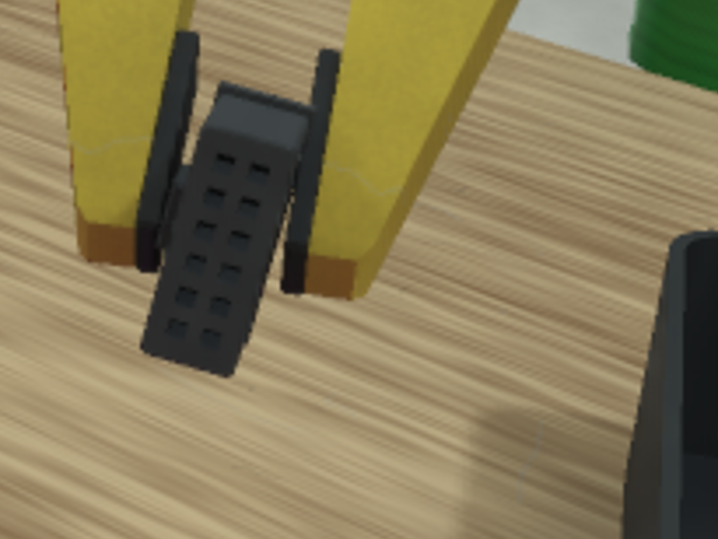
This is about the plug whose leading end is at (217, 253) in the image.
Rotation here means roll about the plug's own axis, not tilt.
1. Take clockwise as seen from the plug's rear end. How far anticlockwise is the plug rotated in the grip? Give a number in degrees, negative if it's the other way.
8
